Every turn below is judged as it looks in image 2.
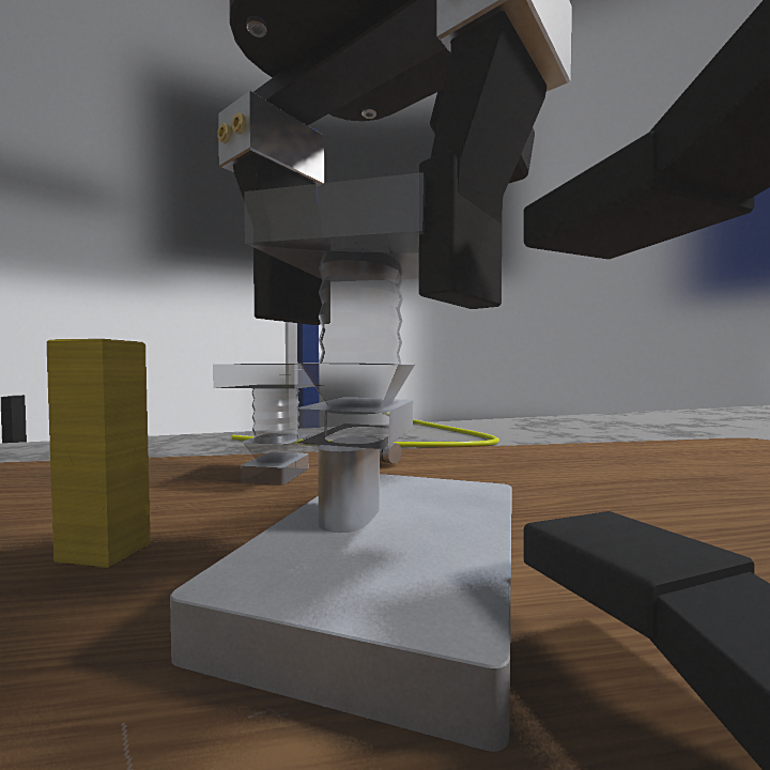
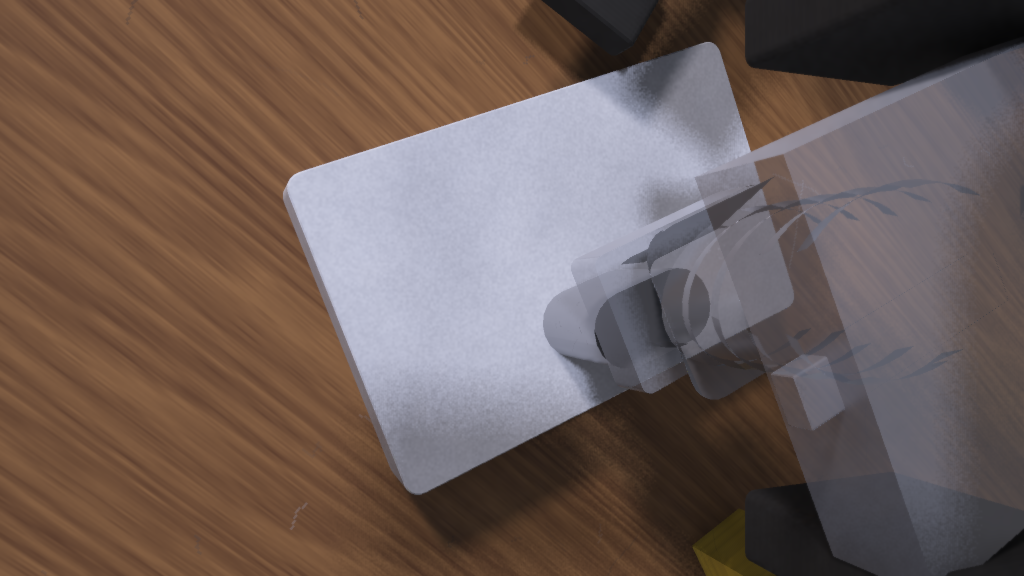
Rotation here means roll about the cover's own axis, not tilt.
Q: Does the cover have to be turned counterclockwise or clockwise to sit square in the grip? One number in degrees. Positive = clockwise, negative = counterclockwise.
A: +23
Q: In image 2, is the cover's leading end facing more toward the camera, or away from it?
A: Away
